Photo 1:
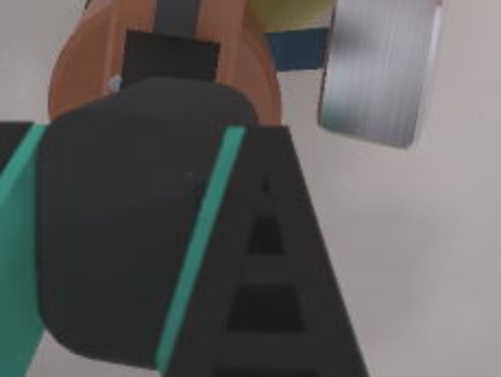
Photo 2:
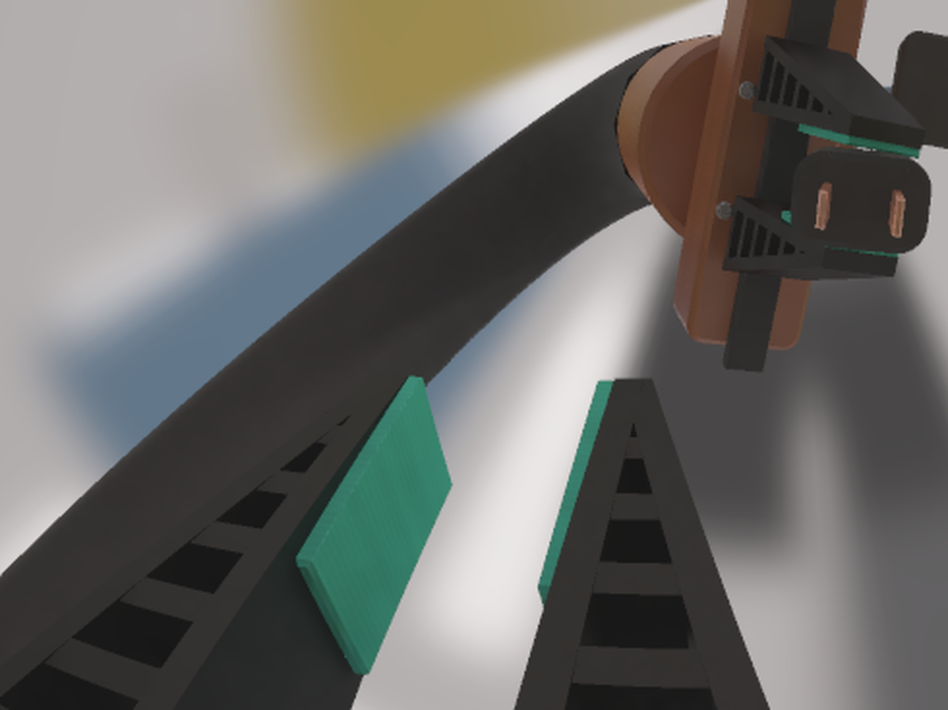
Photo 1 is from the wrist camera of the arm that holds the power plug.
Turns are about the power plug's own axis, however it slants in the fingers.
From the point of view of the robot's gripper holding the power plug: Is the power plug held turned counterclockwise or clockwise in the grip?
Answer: clockwise
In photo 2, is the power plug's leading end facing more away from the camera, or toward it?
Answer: toward
